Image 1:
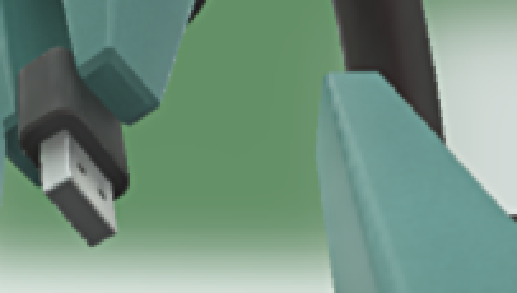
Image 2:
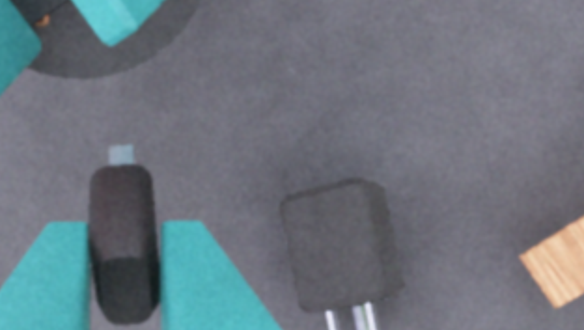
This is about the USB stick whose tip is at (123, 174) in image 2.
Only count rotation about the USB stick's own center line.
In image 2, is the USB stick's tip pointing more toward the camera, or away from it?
away

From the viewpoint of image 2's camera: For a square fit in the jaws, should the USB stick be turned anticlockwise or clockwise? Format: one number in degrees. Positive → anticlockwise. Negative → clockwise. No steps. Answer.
-5
